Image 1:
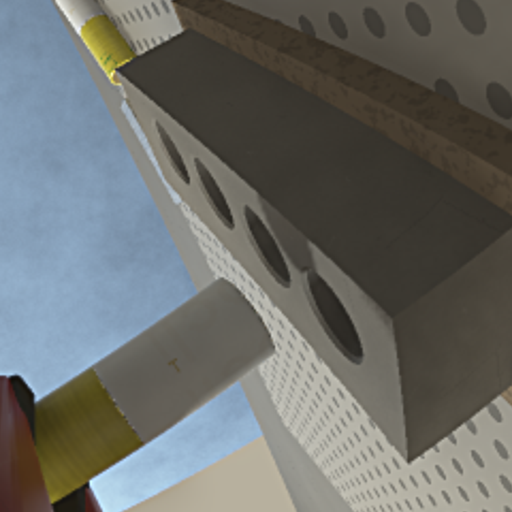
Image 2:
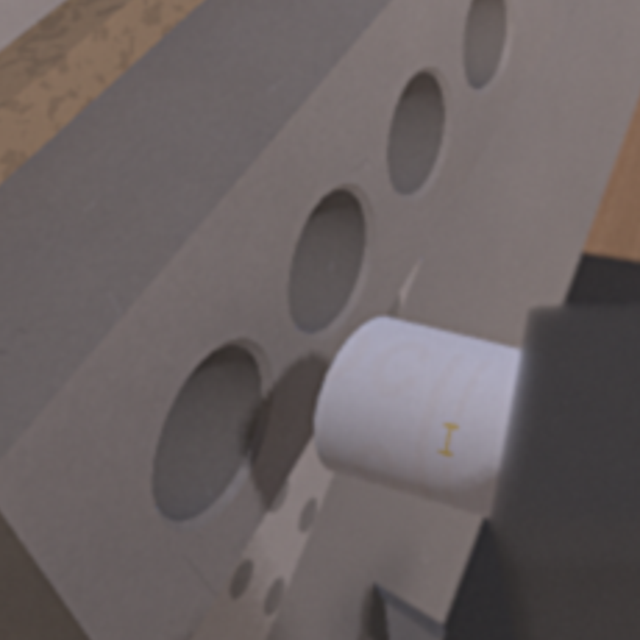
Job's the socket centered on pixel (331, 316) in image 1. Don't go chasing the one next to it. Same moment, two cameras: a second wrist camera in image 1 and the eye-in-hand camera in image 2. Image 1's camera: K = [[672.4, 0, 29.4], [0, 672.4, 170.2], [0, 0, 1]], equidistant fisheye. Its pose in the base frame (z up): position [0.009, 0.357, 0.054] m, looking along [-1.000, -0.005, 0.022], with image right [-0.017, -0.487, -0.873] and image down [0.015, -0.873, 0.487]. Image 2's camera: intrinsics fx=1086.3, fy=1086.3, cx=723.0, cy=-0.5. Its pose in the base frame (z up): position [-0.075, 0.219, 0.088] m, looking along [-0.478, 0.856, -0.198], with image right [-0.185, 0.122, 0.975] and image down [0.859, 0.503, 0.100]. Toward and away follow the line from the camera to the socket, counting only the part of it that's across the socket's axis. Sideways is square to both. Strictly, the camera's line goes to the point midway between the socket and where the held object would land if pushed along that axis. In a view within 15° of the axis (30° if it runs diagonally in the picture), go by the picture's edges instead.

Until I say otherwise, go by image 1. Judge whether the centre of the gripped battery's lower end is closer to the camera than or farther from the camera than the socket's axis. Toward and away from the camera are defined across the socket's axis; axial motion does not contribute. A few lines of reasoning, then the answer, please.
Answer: Image 1: leading end at (248, 314), socket at (331, 316)
Image 2: leading end at (360, 392), socket at (217, 432)
Let g be the gap along the axis, d the offset away from image 1's camera, and s the offset downward in image 1
s ≈ -6.7 mm
In image 1 it looks 10.4 mm out along the axis: 0.97 g + 0.25 d + 0.01 s = 10.4
In image 2 it looks -5.8 mm across the axis (down is positive): -0.94 d + 0.33 s = -5.8
Solving: g = 9.8 mm, d = 3.8 mm
Final answer: farther
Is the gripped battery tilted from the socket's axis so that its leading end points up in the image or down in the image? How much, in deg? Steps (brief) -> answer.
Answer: Leading end at (248, 314)
30 mm back along its center line: (80, 430)
If it were straight, that would be at (71, 413)
The difference has a component of 19.2 px down in the image
At about 6.66 px/mm, that's 19.2 / 6.66 = 2.9 mm
Its back end leans asin(2.9 / 30) = 6° that way, so its leading end points up in the image
Final answer: up, 6 degrees
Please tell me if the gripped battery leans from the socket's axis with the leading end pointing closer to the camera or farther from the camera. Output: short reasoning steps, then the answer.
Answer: If it were straight, the gripped battery would be seen about 81° from end-on
It's seen about 79° from end-on
Its back end leans 81 - 79 = 2° closer to the camera, so its leading end points farther from the camera
Final answer: farther
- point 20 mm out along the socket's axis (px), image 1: (212, 388)
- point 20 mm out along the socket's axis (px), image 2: (420, 473)
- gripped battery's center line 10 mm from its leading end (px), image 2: (452, 417)
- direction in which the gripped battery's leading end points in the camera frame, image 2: [-0.95, -0.12, 0.29]
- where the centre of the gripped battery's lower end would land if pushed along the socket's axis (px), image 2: (268, 375)
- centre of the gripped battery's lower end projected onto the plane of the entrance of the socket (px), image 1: (302, 281)
